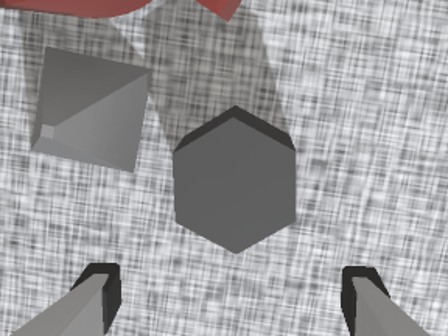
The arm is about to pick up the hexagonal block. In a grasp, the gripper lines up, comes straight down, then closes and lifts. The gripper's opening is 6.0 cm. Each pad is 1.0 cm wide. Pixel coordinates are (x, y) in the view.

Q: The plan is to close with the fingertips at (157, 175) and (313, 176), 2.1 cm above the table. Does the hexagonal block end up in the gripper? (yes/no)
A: yes
